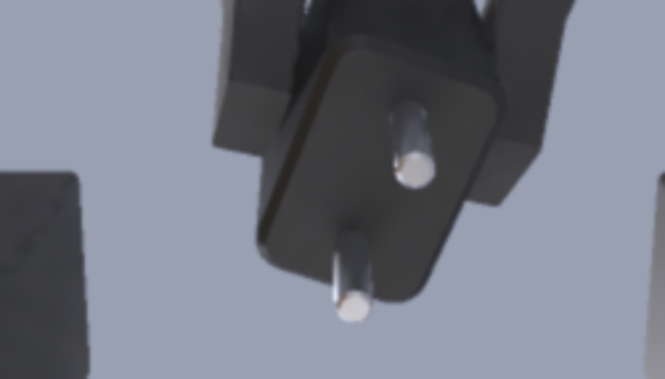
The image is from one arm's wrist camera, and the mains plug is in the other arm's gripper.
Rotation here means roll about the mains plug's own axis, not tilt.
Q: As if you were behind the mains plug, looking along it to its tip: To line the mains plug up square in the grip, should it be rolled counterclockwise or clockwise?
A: Clockwise

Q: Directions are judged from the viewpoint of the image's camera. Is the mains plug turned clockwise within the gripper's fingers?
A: Yes

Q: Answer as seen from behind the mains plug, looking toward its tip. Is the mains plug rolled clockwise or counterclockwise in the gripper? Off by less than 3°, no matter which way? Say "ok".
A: Counterclockwise

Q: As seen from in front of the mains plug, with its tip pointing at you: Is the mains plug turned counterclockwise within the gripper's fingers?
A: No
